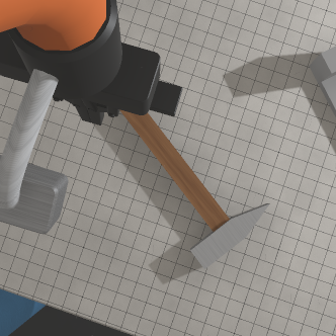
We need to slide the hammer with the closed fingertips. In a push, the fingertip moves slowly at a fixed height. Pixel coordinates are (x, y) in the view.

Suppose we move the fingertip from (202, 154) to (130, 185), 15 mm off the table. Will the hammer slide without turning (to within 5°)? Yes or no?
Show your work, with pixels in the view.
In the view, it goes mostly left.
The center of mass is at (218, 226).
The push's line passes above the center of mass.
Pushing left, above the center of mass, turns it counterclockwise.
Answer: No
